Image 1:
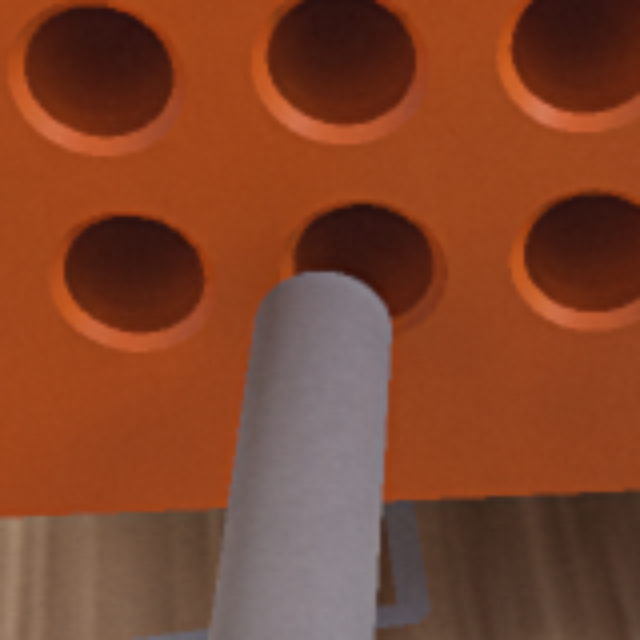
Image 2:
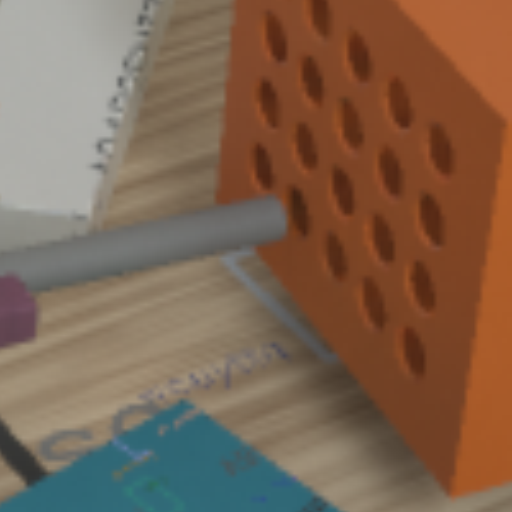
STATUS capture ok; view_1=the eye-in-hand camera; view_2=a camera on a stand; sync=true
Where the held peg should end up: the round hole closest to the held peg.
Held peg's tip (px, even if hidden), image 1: (323,325)
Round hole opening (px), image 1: (363,271)
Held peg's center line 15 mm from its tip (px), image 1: (309,465)
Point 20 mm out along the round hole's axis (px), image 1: (345,469)
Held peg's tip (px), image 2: (277,217)
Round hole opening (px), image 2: (295,212)
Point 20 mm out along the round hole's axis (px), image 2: (197,236)
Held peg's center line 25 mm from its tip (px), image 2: (155,243)
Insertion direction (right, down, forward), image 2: [0.89, -0.20, 0.40]
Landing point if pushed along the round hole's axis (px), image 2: (288,214)
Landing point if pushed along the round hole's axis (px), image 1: (325,305)
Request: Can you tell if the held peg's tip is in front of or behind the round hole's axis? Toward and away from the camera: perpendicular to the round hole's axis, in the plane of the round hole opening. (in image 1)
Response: Behind
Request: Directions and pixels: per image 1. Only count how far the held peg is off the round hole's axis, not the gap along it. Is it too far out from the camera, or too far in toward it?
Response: Too far out from the camera, 2.8 mm.
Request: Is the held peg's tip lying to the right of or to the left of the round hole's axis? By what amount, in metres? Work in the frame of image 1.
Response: 0.0021 m left
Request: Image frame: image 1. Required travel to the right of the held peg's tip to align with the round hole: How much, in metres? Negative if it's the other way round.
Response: +0.0021
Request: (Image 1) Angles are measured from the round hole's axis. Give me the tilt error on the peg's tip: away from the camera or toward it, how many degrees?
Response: Away from the camera, 2°
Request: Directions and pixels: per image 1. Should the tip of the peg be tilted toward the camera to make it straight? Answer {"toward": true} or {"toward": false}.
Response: {"toward": true}
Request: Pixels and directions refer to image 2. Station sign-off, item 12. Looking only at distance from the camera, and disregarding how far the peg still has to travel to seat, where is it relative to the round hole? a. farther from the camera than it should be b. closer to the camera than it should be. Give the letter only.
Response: a
